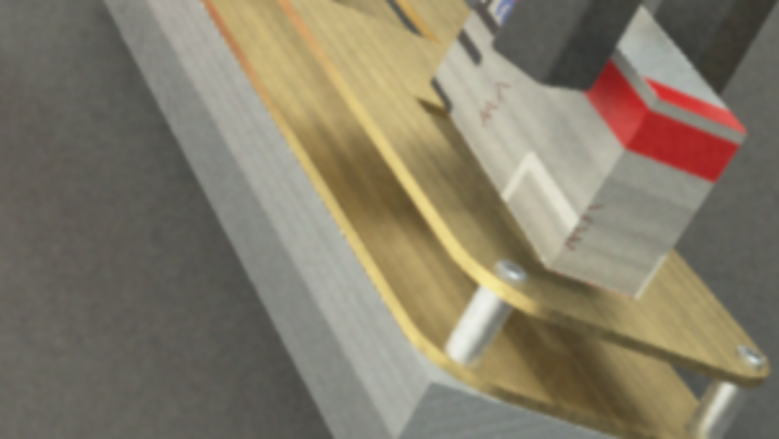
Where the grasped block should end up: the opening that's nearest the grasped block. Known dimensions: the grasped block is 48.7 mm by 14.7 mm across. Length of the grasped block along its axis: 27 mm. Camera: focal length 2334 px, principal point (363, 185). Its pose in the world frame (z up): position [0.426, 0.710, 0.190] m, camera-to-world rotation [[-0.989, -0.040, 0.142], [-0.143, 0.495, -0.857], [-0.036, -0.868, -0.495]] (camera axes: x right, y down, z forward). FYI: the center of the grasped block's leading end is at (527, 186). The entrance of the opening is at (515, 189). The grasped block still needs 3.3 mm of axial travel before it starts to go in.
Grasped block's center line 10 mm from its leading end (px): (565, 126)
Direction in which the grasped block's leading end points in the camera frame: [-0.48, 0.81, 0.35]
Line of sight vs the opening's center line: 75 degrees
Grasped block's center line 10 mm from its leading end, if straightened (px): (564, 124)
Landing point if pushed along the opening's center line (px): (516, 206)
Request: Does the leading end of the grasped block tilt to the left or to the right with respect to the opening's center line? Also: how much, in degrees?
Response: 2 degrees left
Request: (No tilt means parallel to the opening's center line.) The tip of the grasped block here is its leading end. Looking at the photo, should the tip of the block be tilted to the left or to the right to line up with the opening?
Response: To the right.
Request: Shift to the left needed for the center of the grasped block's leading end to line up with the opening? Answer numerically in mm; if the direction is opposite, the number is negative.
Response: 1
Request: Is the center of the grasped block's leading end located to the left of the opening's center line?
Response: No
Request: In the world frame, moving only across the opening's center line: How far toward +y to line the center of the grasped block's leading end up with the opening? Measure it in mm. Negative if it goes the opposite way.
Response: -7
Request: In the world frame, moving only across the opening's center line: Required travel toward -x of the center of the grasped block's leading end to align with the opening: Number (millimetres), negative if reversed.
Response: -1
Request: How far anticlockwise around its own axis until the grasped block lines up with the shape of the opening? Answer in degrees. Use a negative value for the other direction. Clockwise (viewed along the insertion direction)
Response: -1
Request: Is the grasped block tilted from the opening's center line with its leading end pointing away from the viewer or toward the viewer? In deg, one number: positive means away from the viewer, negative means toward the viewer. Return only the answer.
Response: 3
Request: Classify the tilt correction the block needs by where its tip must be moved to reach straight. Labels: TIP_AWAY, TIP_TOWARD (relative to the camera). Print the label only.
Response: TIP_TOWARD
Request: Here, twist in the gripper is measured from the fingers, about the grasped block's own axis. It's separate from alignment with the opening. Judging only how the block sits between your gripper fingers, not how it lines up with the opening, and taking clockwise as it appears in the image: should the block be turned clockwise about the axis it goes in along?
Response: No
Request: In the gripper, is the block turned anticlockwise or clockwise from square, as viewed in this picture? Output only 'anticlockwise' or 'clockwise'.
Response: clockwise
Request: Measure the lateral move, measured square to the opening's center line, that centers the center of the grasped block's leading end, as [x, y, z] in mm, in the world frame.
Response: [0.8, -7.2, -1.5]
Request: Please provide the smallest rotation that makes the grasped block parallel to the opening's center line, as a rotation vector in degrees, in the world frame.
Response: [3, 1, 2]
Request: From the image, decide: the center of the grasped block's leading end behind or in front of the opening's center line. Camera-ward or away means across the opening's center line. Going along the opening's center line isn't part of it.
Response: In front
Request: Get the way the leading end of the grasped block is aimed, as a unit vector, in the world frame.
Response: [0.49, 0.17, -0.85]
